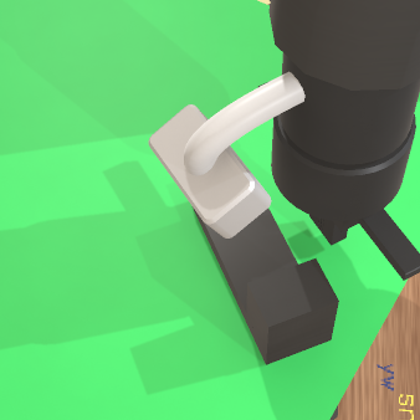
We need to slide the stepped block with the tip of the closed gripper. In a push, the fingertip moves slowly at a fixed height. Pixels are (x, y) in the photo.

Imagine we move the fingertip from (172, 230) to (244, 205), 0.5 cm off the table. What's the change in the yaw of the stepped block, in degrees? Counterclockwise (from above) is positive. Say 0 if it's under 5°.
-28
